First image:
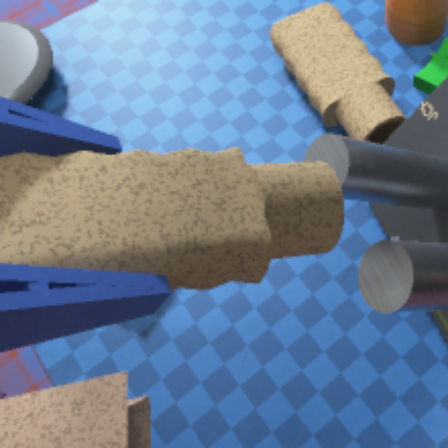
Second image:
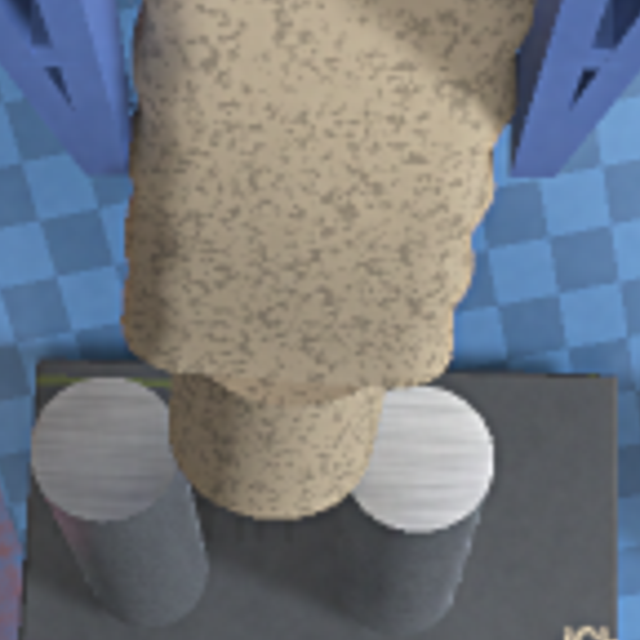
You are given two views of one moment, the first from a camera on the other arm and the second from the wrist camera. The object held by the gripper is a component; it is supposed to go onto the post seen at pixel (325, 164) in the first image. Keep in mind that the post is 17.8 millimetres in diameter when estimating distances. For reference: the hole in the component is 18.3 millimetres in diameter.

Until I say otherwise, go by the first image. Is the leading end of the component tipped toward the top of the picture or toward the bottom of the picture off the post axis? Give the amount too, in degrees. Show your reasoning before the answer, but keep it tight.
Leading end at (322, 206)
50 mm back along its center line: (117, 222)
If it were straight, that would be at (150, 189)
The difference has a component of 41.1 px toward the bottom of the picture
At about 4.91 px/mm, that's 41.1 / 4.91 = 8.4 mm
Its rear end leans asin(8.4 / 50) = 10° that way, so its leading end points toward the top of the picture
Final answer: up, 10 degrees

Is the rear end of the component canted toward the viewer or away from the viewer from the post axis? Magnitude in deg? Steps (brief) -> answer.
If it were straight, the component would be seen about 44° from end-on
It's seen about 62° from end-on
Its rear end leans 62 - 44 = 18° away from the viewer, so its leading end points toward the viewer
Final answer: away, 18 degrees

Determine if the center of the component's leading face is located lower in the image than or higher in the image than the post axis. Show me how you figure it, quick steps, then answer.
Leading end at (322, 206), post at (325, 164)
Gap along the axis ≈ 12.3 mm
Pushed straight on, it lands at (354, 209)
Its miss has a component of 40.8 px toward the bottom of the picture
Scale that way ≈ 3.69 px/mm
Offset = 40.8 / 3.69 = 11.1 mm
Final answer: lower

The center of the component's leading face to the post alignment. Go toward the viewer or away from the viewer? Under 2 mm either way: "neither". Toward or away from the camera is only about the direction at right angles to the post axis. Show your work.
The first image: leading end at (322, 206), post at (325, 164)
The second image: leading end at (270, 434), post at (418, 458)
Let g be the gap along the axis, d the offset away from the first image's camera, and s the offset downward in the first image
s ≈ 11.1 mm
In the first image it looks -1.2 mm out along the axis: 0.7 g + 0.72 d - 0.03 s = -1.2
In the second image it looks -16.7 mm across the axis (right is positive): 0.6 d - 0.8 s = -16.7
Solving: g = 12.2 mm, d = -13.0 mm
Final answer: away
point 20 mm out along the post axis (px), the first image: (272, 156)
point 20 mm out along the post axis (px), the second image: (427, 406)
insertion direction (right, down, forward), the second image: [0.03, 0.22, 0.98]
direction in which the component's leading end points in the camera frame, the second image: [-0.08, 0.53, 0.85]
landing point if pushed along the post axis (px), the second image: (273, 465)
